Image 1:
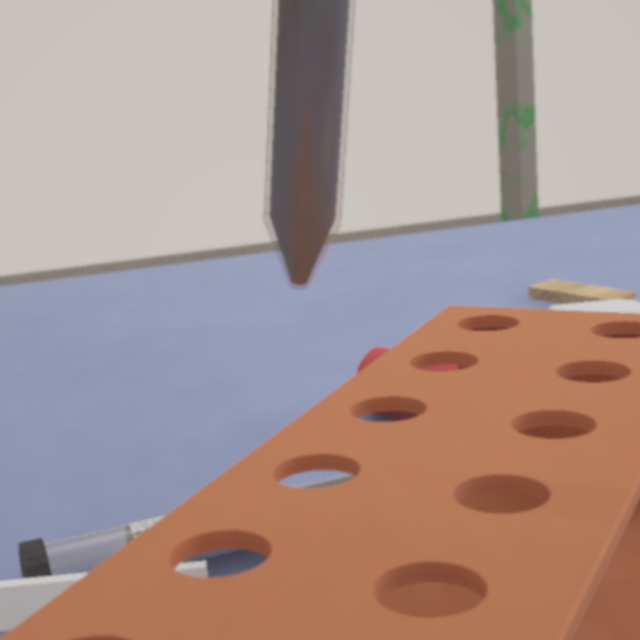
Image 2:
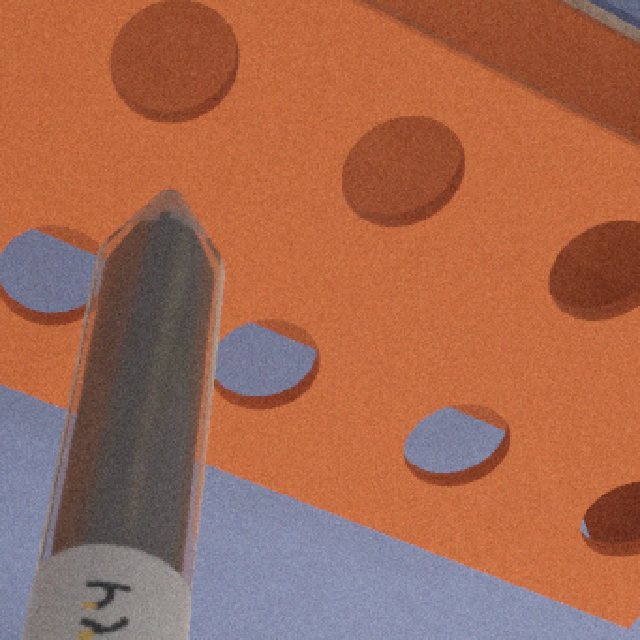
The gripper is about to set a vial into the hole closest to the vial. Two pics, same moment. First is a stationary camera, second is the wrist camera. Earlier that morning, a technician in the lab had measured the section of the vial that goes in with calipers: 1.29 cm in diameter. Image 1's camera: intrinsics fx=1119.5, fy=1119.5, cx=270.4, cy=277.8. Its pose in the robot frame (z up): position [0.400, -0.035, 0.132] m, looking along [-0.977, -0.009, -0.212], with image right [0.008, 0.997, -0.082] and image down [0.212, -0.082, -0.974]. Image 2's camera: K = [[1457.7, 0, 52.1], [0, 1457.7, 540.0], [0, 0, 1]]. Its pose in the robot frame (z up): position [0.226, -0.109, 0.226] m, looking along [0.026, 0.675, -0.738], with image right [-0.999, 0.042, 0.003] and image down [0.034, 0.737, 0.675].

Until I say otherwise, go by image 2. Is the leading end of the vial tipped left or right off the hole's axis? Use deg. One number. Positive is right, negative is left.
10
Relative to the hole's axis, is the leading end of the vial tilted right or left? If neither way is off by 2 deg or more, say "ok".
right
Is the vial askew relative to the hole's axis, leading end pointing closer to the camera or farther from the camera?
closer
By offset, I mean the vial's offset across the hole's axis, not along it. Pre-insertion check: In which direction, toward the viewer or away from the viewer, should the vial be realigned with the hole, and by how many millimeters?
Away from the viewer, 1.0 mm
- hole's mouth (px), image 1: (316, 470)
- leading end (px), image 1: (298, 286)
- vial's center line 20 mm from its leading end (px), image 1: (304, 171)
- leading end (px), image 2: (170, 201)
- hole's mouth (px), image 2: (174, 63)
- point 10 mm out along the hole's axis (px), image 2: (180, 100)
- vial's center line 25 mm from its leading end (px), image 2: (145, 365)
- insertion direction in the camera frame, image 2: [0.00, -0.68, 0.74]
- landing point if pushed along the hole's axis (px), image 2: (152, 59)
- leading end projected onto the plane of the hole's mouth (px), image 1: (313, 476)
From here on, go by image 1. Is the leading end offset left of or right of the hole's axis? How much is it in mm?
0.5 mm left
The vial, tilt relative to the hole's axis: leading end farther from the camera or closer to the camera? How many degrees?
9 deg farther
